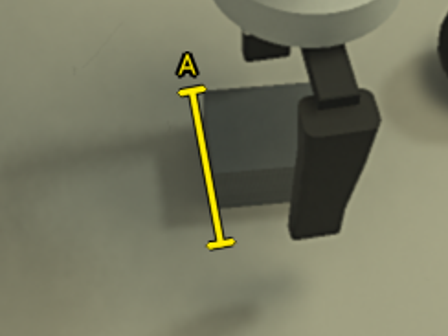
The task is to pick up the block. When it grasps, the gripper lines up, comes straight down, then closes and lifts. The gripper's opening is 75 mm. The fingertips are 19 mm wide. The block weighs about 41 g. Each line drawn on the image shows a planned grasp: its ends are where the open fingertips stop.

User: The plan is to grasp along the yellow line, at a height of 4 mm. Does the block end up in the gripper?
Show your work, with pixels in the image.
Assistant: Open fingertips: (192, 90) and (220, 243)
Way in: clear.
The fingers overlap it by 20 mm from their tips.
Width at the pads: 39 mm
Once gripped, the pads press on it head-on.
Weight: about 41 g
Center of mass: (266, 145), 21 mm horizontally from the middle of where it's gripped
The pads can hold that.
Answer: Yes.
